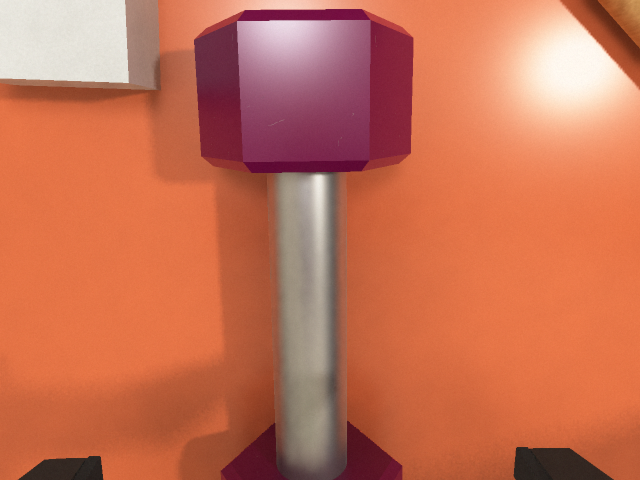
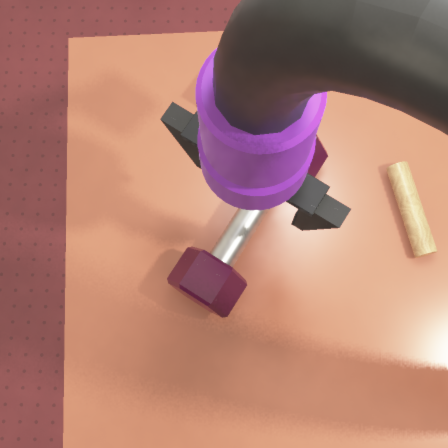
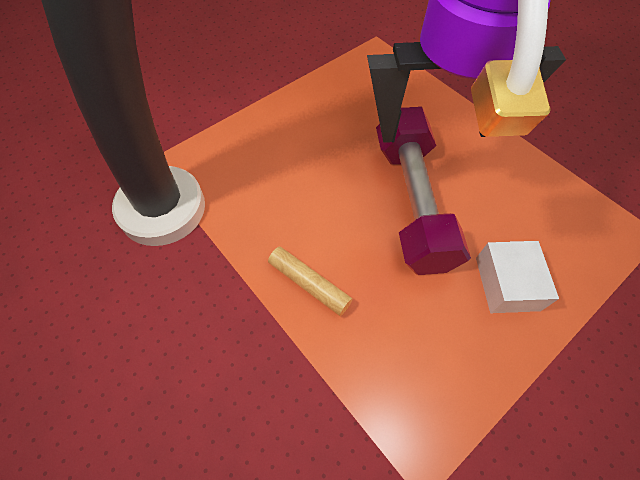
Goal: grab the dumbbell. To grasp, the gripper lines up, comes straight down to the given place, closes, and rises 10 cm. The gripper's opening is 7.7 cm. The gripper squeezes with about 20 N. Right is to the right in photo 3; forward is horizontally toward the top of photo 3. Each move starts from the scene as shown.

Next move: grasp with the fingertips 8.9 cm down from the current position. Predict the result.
It's held firmly, and lifts cleanly.

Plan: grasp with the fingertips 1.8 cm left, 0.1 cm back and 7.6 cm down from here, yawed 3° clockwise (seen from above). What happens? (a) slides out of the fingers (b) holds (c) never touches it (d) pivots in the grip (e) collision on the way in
b

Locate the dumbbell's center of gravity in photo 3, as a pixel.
(418, 186)

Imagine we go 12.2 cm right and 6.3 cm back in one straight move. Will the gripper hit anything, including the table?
No.
